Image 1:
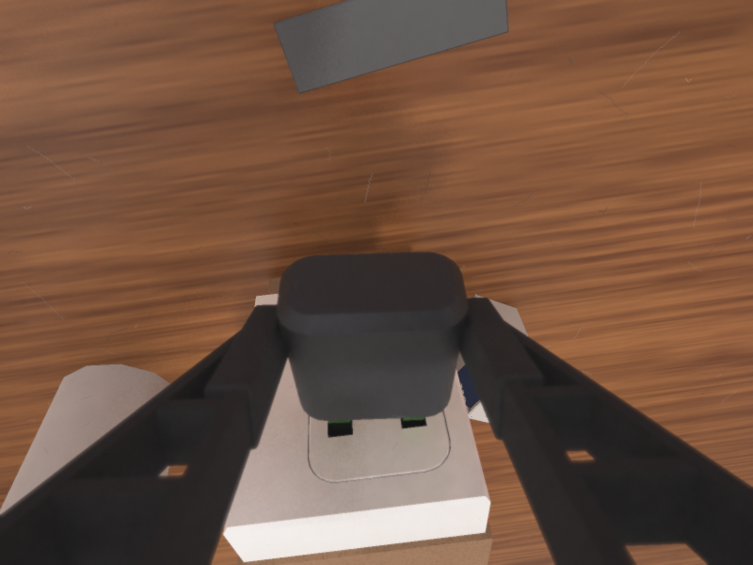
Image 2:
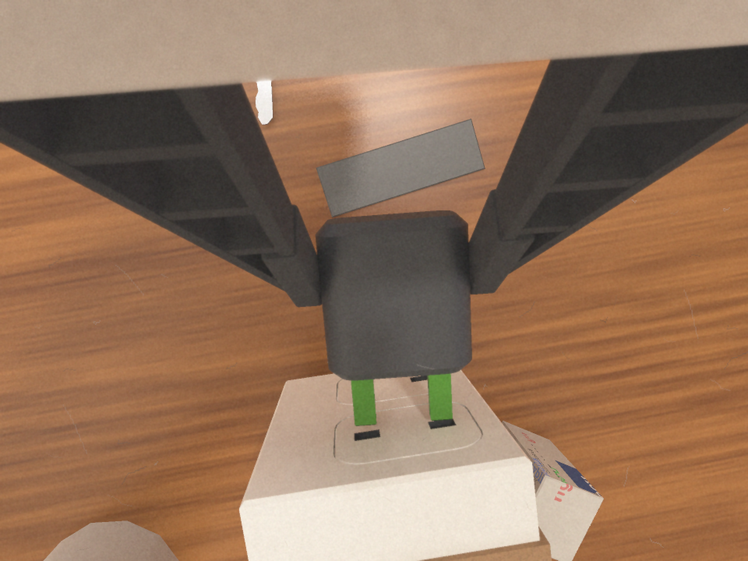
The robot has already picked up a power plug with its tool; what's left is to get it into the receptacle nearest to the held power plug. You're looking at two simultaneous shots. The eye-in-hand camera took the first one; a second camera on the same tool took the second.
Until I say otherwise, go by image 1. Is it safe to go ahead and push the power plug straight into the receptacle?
Not yet. Swing the power plug's rear end 3 degrees left and 5 degrees to the far side, pivoting on its tip. Turn it 3 degrees counterclockwise, as seen from its rear end. Shift the power plug 1.4 mm to the near side. Then slide it straight in.
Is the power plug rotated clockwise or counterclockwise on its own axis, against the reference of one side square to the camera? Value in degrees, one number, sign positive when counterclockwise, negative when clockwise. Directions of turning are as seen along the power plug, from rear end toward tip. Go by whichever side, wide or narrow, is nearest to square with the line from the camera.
0
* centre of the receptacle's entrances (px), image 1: (376, 424)
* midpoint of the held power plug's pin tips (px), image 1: (376, 415)
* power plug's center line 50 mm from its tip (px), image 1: (372, 310)
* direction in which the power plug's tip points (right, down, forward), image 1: [0.02, 0.67, 0.74]
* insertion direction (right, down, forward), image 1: [0.08, 0.73, 0.68]
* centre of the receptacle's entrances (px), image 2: (404, 429)
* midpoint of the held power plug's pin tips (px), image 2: (403, 420)
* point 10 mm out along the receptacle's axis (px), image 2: (400, 396)
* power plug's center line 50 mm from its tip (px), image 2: (392, 251)
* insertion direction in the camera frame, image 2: [0.13, 0.98, 0.13]
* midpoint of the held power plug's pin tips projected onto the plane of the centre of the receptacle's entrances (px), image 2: (404, 427)
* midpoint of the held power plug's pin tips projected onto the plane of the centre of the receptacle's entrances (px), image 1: (376, 419)
